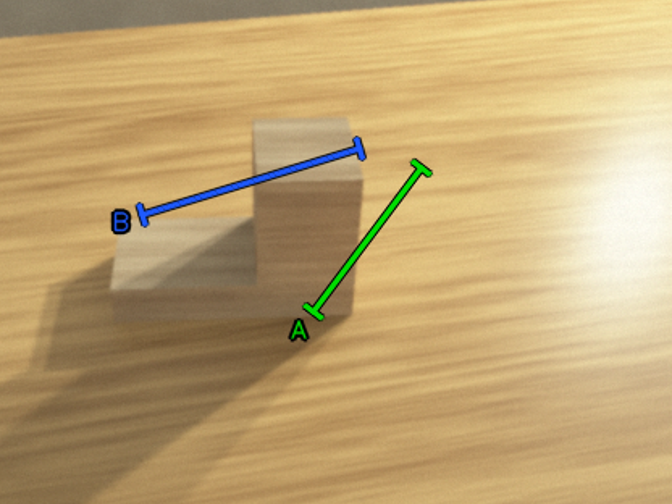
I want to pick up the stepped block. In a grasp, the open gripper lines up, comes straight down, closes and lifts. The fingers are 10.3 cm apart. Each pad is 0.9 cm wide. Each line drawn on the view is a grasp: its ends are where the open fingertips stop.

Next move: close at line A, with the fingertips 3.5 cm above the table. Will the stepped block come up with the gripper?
No.
